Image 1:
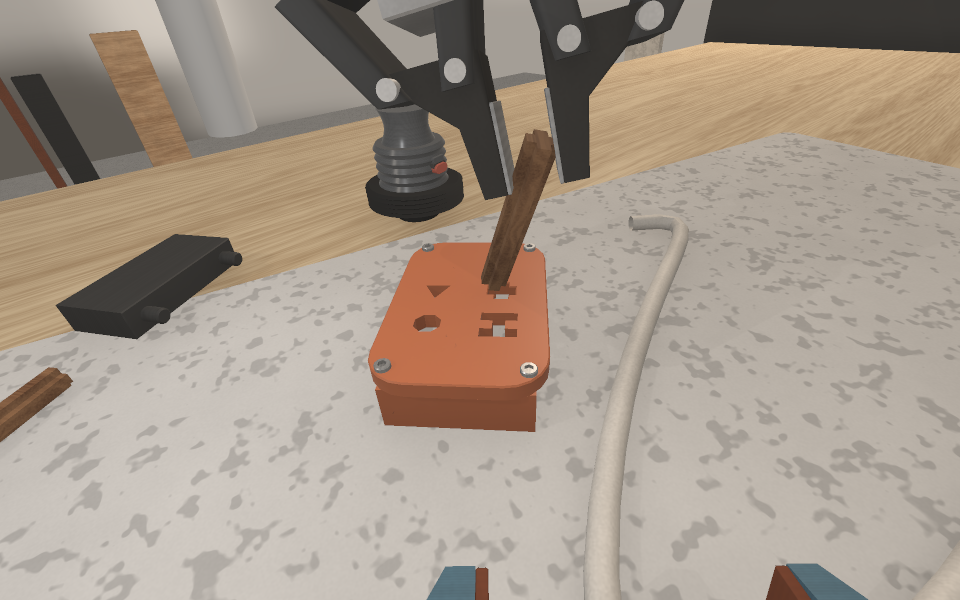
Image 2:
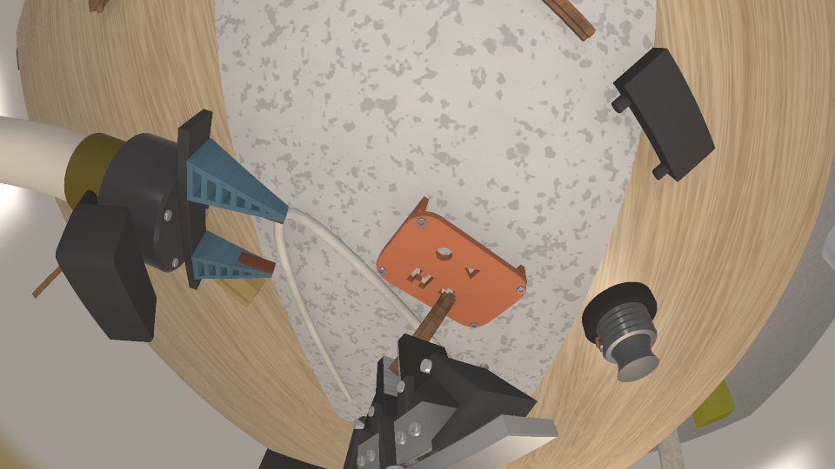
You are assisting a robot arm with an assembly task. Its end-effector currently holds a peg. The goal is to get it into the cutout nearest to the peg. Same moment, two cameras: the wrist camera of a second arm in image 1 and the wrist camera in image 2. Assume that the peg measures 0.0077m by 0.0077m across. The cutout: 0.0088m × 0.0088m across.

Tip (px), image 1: (493, 281)
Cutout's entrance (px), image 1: (501, 290)
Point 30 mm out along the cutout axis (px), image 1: (499, 201)
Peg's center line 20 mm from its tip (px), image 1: (509, 235)
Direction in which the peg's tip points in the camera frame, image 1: [-0.20, 0.61, 0.77]
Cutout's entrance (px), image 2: (446, 294)
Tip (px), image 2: (449, 296)
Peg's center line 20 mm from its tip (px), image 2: (430, 324)
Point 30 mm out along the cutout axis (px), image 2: (439, 339)
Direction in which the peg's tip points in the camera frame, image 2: [0.51, -0.55, 0.66]
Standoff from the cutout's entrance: 3.3 mm
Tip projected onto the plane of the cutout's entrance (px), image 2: (449, 292)
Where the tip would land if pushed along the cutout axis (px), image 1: (493, 289)

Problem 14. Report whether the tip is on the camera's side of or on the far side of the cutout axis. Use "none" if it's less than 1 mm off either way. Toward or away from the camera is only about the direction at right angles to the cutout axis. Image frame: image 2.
Camera's side

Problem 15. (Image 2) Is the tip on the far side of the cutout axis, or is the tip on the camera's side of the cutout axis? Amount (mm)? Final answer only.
2.1 mm to the camera's side

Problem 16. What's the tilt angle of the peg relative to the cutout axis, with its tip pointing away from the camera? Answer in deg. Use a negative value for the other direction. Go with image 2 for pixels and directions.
-6

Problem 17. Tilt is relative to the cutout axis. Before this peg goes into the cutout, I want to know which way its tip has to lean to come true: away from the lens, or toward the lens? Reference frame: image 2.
Away from the lens

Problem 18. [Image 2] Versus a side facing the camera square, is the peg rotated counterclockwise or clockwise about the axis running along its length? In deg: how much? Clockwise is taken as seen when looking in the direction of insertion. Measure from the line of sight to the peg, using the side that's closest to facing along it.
6° clockwise

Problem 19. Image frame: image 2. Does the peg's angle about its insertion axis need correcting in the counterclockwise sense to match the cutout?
No.

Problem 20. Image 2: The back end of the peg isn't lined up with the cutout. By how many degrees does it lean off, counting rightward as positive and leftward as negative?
-21°

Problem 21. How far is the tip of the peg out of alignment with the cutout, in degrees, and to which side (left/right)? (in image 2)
21 degrees, right

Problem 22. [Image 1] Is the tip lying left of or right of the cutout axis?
Left

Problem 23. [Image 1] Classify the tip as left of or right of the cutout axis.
Left
